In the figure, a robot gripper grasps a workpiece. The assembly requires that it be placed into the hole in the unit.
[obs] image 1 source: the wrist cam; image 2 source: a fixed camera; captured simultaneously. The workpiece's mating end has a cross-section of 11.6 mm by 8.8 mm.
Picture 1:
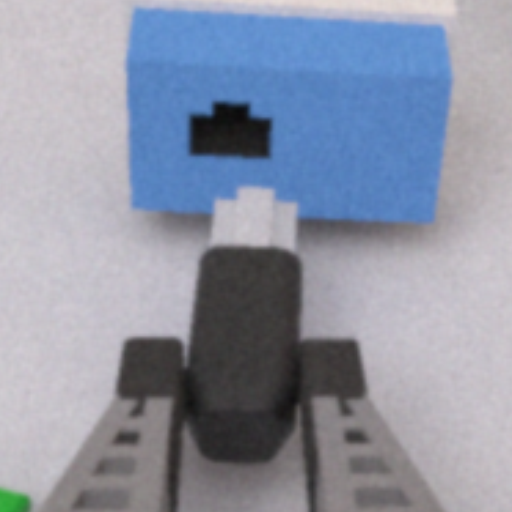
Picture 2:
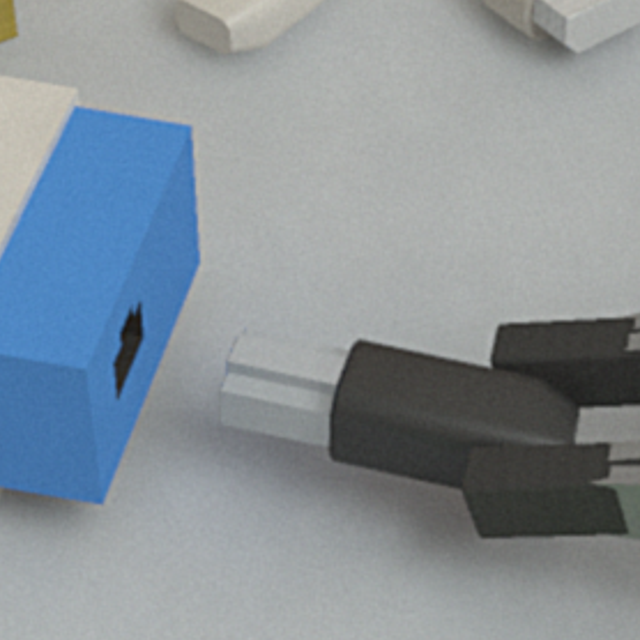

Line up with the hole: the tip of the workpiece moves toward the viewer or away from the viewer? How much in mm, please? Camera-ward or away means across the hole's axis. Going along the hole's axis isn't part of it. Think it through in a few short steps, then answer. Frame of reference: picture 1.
Picture 1: tip at (256, 218), hole at (230, 136)
Picture 2: tip at (232, 375), hole at (128, 350)
Let g be the gap along the axis, d the offset away from picture 1's camera, and s the offset to the right in picture 1
s ≈ 4.2 mm
In picture 1 it looks 11.4 mm out along the axis: 0.52 g + 0.85 d - 0.02 s = 11.4
In picture 2 it looks 13.7 mm out along the axis: 0.97 g + 0.18 d + 0.17 s = 13.7
Solving: g = 12.3 mm, d = 6.0 mm
Answer: 6.0 mm toward

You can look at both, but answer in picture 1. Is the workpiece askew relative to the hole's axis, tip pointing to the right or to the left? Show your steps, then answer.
Tip at (256, 218)
30 mm back along its center line: (245, 353)
If it were straight, that would be at (253, 349)
The difference has a component of 8.1 px to the left
At about 7.66 px/mm, that's 8.1 / 7.66 = 1.1 mm
Its back end leans asin(1.1 / 30) = 2° that way, so its tip points to the right
Answer: right

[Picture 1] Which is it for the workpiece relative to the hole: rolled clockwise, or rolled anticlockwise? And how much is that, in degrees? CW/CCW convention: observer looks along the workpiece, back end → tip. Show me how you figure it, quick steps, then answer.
Across its tip, its midline runs from (216, 216) to (296, 220)
Matched to the hole, that would run from (216, 215) to (296, 221)
So it's rolled about 2° anticlockwise
Answer: 2 degrees anticlockwise

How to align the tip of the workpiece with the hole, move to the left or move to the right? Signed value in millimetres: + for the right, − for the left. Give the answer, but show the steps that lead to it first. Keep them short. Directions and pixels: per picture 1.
Tip at (256, 218), hole at (230, 136)
Gap along the axis ≈ 12.4 mm
Pushed straight in, it lands at (257, 172)
Its miss has a component of 28.5 px to the right
Scale that way ≈ 6.72 px/mm
Offset = 28.5 / 6.72 = 4.2 mm
Answer: -4.2

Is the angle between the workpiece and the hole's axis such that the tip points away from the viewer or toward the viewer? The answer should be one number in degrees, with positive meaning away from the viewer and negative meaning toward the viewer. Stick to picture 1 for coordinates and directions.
-1
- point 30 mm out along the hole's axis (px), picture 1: (224, 255)
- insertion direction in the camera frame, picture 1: [-0.05, -0.70, 0.71]
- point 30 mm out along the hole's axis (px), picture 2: (356, 389)
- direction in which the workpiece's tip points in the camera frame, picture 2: [-0.98, -0.21, 0.05]
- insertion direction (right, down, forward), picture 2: [-0.98, -0.17, 0.05]
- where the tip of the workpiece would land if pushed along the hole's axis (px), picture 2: (141, 359)
